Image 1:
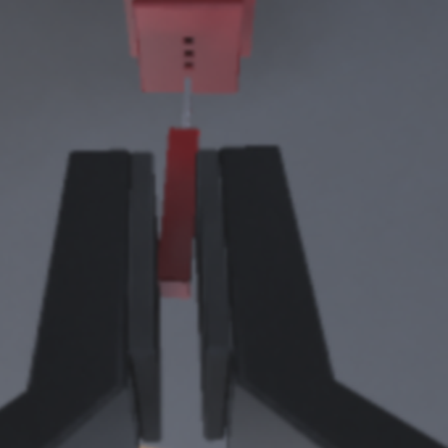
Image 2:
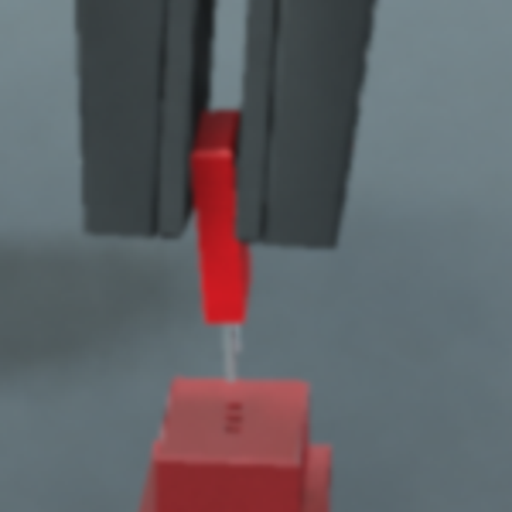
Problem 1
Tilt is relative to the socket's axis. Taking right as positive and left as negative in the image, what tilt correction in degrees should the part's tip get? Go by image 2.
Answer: -3.5°
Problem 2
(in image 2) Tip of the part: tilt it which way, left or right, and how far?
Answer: 3.5° to the left
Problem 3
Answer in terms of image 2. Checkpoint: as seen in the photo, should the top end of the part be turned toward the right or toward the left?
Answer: right
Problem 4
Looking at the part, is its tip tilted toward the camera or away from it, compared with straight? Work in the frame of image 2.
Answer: away
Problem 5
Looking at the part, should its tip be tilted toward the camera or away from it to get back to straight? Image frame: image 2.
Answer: toward
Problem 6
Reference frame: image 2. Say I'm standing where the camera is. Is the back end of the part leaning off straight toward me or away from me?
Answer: Toward
